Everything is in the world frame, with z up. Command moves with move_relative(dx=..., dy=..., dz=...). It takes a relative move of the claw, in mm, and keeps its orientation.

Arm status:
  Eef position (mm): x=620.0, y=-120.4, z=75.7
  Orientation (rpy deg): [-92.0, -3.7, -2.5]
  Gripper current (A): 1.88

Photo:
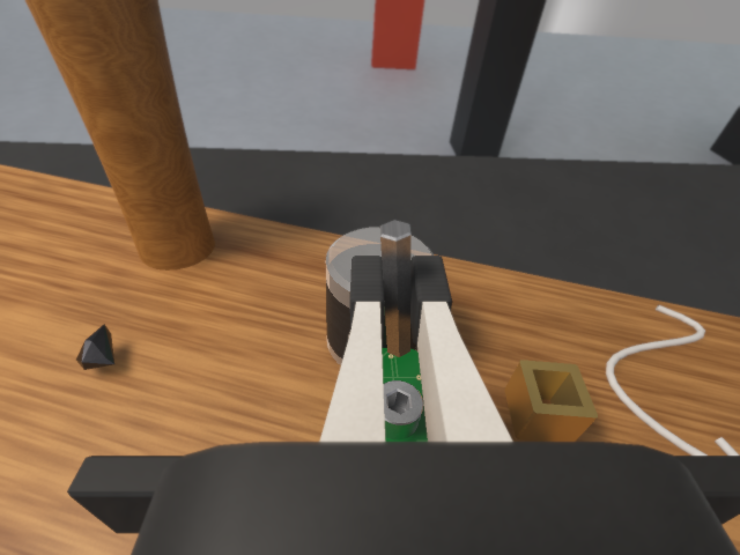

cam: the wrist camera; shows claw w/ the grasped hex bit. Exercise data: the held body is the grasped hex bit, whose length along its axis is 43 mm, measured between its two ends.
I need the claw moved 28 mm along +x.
move_relative(dx=28.0, dy=0.0, dz=0.0)
